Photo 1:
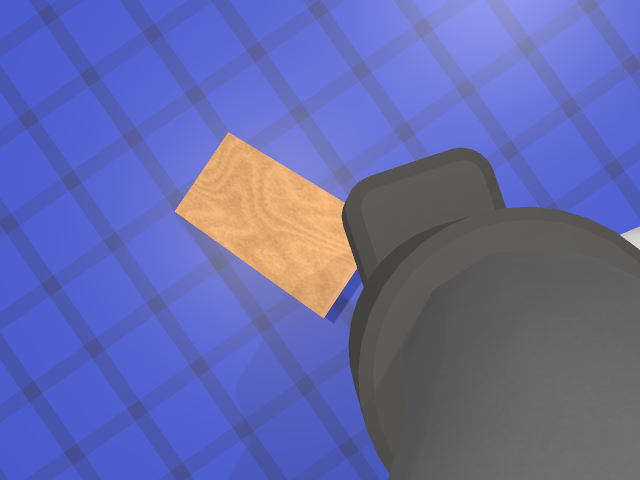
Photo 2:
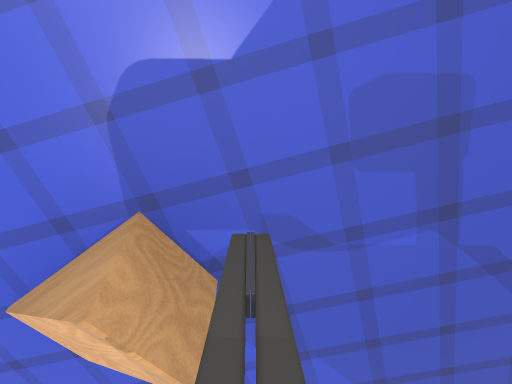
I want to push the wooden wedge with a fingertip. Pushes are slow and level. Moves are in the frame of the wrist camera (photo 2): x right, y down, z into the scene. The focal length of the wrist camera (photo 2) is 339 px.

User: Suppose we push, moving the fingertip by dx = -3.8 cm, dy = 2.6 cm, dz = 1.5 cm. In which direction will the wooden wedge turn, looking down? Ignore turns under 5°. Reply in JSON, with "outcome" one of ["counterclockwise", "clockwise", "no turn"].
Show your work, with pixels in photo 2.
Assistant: The push goes from (250, 243) to (146, 308).
In photo 2, it goes mostly left.
The center of mass is at (117, 313). Projected to the push's height, it's at (110, 328).
The push's line passes through the center of mass.
Pushing left, through the center of mass, slides it with almost no turn.
Answer: {"outcome": "no turn"}

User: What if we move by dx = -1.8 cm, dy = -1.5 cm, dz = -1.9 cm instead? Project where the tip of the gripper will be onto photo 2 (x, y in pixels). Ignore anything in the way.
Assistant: (179, 195)

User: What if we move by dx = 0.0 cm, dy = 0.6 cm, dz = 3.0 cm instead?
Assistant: (251, 245)
